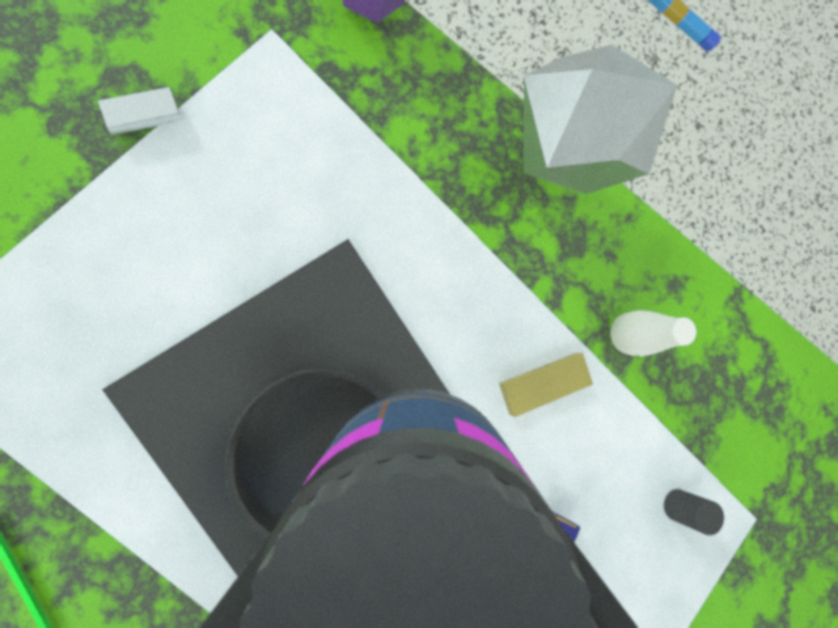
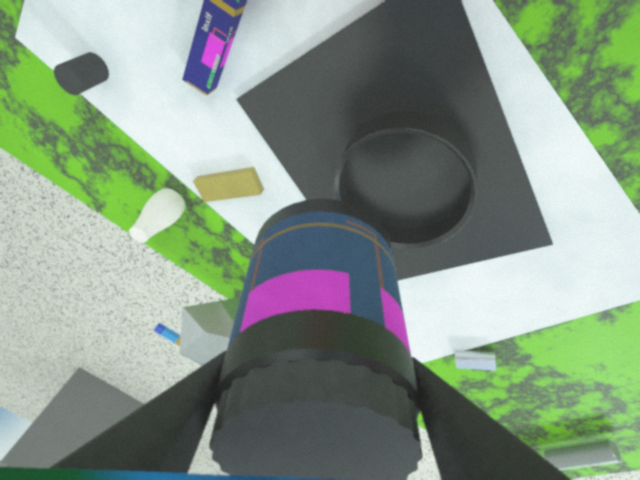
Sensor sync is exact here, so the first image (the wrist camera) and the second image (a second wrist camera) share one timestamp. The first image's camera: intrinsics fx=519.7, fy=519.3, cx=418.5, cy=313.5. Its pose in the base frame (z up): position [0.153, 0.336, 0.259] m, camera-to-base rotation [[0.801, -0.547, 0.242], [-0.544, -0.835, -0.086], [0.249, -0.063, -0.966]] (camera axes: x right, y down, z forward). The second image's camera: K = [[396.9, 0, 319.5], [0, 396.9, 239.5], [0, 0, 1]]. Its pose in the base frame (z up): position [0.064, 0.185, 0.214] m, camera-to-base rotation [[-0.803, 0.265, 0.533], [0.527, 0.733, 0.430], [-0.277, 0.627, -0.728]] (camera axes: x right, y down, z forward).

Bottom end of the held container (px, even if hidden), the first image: [418, 480]
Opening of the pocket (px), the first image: [321, 459]
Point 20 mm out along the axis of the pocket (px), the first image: [324, 470]
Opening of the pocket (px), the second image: [401, 195]
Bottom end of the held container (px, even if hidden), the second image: [322, 254]
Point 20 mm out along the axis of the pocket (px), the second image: [396, 216]
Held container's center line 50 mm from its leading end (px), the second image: [319, 339]
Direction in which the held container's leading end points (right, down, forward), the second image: [0.03, -0.61, 0.79]
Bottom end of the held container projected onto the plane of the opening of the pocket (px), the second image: [349, 191]
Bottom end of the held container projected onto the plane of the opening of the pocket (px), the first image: [387, 450]
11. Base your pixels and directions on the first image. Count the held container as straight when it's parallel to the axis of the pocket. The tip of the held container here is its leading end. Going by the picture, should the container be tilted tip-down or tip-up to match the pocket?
tip-down
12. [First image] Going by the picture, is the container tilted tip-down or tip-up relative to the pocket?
tip-up
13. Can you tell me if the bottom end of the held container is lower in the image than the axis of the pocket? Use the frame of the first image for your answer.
No
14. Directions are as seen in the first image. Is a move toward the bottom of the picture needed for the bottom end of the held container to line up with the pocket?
Yes
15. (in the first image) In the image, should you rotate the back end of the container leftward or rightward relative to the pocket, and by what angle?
Rightward, 14°
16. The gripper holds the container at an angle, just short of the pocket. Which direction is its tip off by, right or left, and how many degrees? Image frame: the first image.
Right, 14 degrees
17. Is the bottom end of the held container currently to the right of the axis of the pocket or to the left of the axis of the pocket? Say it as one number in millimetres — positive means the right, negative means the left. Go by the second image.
-28.9
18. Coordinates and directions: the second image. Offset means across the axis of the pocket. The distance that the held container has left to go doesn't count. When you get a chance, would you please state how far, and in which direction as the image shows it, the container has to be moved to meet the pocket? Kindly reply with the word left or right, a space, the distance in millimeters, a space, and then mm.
right 28.9 mm
